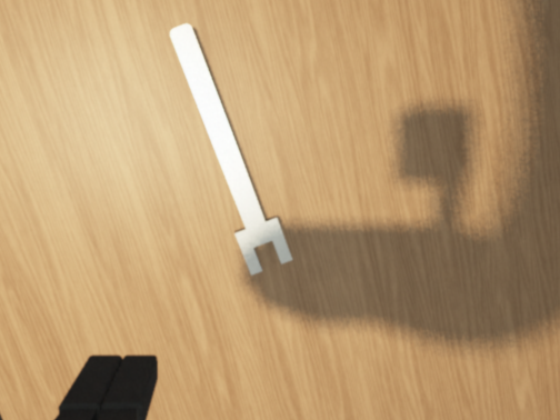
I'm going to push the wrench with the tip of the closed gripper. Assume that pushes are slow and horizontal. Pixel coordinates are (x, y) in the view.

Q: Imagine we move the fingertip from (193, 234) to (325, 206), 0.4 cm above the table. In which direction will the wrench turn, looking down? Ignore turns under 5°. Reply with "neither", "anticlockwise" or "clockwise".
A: anticlockwise
